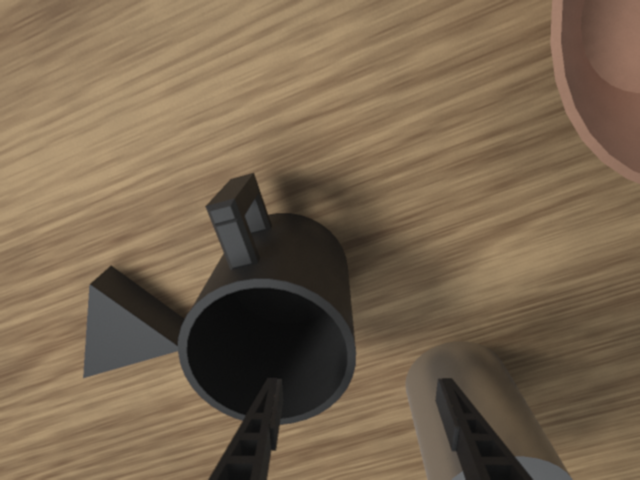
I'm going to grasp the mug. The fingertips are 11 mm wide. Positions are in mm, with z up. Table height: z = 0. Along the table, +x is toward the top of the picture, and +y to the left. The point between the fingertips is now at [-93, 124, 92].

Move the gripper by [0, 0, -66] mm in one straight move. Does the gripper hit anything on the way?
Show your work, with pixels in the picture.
Path of the gripper's tip: [359, 389] to [350, 298]
Height above the table: 92 mm to 26 mm
Nothing is in the way.
Answer: No
